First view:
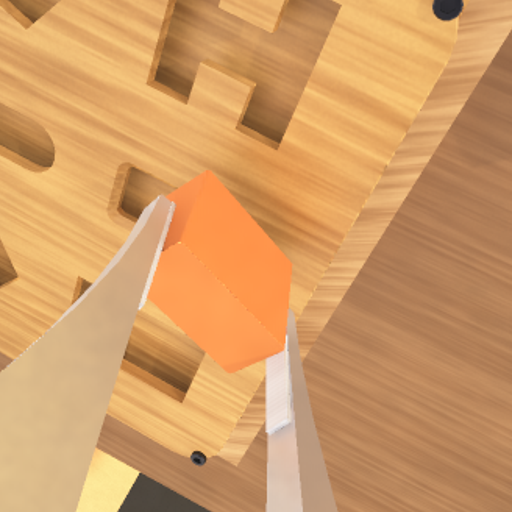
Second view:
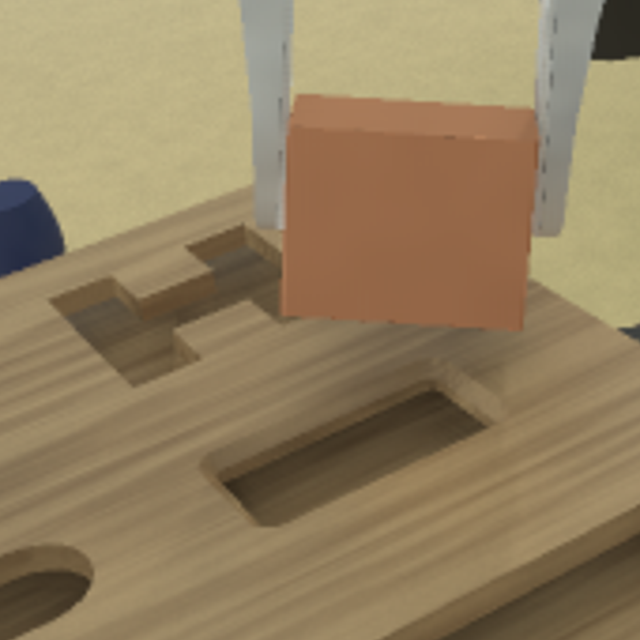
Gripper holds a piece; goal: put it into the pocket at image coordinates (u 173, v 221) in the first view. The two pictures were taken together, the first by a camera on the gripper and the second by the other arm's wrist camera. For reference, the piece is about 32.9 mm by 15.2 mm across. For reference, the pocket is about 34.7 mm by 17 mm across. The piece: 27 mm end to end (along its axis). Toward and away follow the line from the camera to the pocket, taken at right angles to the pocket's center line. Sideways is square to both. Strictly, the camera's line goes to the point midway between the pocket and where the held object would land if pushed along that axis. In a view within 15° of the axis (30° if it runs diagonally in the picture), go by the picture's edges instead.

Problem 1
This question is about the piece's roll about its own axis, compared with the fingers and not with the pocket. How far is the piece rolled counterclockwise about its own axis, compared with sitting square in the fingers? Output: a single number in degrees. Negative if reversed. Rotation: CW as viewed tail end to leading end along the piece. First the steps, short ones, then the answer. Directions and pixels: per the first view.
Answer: Across its leading end, its midline runs from (184, 184) to (269, 277)
Square in the fingers, that would run from (179, 188) to (274, 274)
So it's rolled about 6° clockwise
So: -6
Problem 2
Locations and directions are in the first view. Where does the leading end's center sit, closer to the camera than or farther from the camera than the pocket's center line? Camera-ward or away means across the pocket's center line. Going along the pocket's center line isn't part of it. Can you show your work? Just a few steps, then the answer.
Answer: The first view: leading end at (228, 233), pocket at (173, 221)
The second view: leading end at (402, 301), pocket at (354, 437)
Let g be the gap along the axis, d the offset away from the first view's camera, and s the offset to the right in the first view
s ≈ 12.6 mm
In the first view it looks -6.8 mm out along the axis: 0.64 g + 0.76 d - 0.05 s = -6.8
In the second view it looks 17.1 mm out along the axis: 0.84 g - 0.54 d + 0.09 s = 17.1
Solving: g = 8.9 mm, d = -15.7 mm
So: Closer
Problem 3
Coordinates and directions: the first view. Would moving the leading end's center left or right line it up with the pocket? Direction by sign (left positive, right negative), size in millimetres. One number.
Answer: +12.6
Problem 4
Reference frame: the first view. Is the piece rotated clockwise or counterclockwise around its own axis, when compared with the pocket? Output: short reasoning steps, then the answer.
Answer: Across its leading end, its midline runs from (184, 184) to (269, 277)
Matched to the pocket, that would run from (163, 209) to (291, 256)
So it's rolled about 32° clockwise
So: Clockwise
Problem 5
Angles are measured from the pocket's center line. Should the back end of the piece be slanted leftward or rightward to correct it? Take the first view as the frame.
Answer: It should be slanted leftward.
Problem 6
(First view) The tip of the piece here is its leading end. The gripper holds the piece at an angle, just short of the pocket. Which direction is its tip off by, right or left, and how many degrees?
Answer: Left, 13 degrees
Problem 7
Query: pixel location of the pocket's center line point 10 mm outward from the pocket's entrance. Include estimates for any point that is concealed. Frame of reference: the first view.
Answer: (156, 240)
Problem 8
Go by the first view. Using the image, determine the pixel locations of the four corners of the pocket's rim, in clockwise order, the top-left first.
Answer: (125, 167), (241, 227), (220, 273), (112, 215)
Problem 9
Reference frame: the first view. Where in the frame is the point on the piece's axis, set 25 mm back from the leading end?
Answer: (208, 306)
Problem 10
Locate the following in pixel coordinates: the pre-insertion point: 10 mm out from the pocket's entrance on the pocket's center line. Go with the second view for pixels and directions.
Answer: (342, 372)
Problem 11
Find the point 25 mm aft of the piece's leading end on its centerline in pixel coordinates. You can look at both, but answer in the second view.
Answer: (413, 129)
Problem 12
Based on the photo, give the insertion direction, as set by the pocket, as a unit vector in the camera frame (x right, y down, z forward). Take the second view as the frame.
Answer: [0.14, 0.90, 0.41]
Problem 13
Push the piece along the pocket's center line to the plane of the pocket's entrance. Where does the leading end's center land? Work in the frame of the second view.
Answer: (411, 356)
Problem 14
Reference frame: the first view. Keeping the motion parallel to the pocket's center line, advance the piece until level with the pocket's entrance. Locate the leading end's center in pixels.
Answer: (241, 216)
